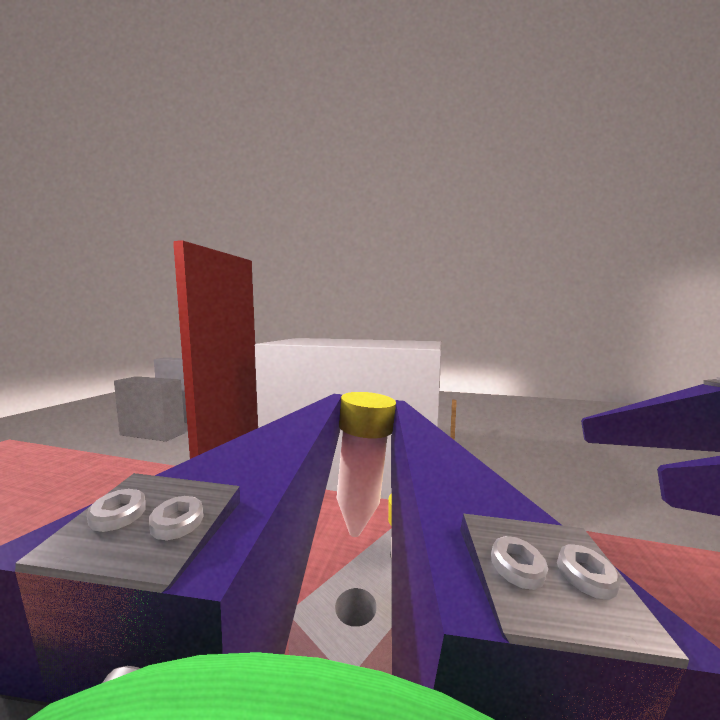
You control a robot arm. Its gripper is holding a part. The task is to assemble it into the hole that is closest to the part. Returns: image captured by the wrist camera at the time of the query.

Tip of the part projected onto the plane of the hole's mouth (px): [354, 613]
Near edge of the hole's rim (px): [355, 626]
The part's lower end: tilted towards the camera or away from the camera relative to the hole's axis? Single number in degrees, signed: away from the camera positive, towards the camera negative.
1
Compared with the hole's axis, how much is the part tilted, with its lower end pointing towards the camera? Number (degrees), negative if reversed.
-1
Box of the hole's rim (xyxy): [335, 588, 376, 626]
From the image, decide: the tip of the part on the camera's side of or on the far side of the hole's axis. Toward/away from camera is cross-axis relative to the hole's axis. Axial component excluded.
Camera's side
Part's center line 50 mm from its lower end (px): [365, 424]
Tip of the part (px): [354, 533]
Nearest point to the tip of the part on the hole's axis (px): [356, 527]
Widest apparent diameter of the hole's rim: 41 px
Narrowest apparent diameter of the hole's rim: 38 px
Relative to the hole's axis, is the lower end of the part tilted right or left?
Left
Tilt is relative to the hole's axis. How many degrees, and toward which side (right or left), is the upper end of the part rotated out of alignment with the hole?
5° to the right
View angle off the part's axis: 52°
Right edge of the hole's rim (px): [376, 605]
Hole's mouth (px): [355, 606]
